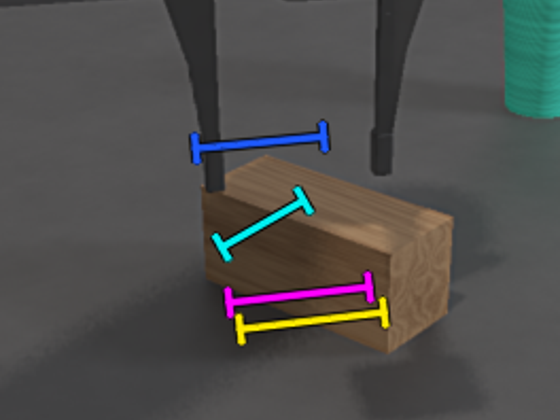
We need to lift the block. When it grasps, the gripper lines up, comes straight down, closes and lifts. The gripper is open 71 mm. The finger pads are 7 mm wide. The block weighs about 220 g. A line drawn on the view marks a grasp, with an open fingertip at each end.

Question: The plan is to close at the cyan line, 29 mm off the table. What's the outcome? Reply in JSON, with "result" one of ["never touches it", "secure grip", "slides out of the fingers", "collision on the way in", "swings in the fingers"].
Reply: {"result": "secure grip"}
